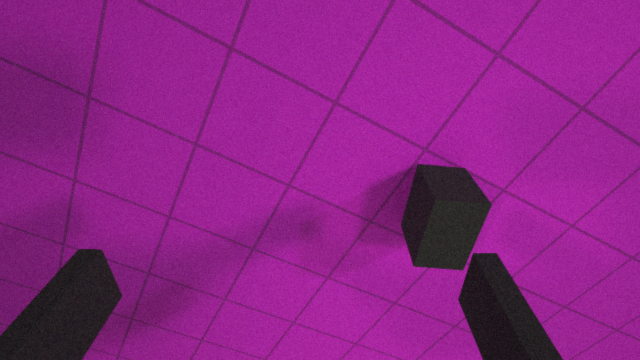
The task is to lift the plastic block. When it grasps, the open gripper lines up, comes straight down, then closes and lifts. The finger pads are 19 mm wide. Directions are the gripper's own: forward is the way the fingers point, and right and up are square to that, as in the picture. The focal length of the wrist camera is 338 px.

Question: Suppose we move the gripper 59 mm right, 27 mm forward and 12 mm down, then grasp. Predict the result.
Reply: The fingers miss it, and close on air.

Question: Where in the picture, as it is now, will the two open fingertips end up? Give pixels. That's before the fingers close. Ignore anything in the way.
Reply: (315, 244) and (587, 246)

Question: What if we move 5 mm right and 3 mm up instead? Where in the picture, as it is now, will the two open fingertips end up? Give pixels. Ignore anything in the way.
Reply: (125, 267) and (483, 270)

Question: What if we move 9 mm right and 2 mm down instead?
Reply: (145, 279) and (492, 283)

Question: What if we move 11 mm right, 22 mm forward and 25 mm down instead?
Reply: (193, 277) and (459, 280)
